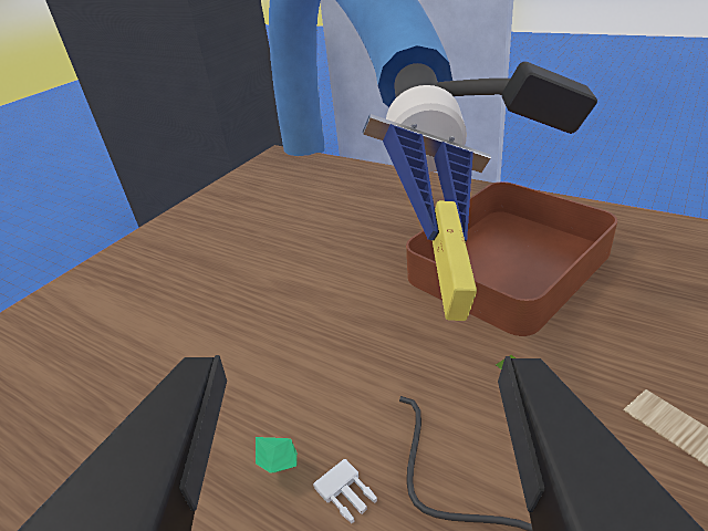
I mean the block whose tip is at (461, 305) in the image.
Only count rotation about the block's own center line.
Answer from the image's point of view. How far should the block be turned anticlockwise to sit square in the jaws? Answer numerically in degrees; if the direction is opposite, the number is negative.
-16
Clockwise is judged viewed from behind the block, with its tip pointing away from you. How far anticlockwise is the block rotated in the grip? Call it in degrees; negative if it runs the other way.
-16
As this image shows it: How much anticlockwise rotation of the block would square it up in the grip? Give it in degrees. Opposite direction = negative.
-16
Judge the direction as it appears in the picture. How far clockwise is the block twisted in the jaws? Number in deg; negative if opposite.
-16
